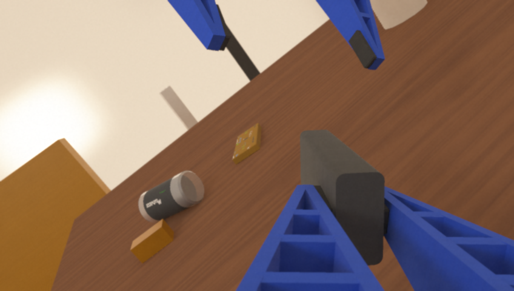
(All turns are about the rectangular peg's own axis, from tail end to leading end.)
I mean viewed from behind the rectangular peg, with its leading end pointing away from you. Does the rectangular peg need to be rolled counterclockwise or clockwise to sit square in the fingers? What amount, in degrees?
4° clockwise
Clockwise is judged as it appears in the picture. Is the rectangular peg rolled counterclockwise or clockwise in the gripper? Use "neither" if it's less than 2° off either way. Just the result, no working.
Counterclockwise
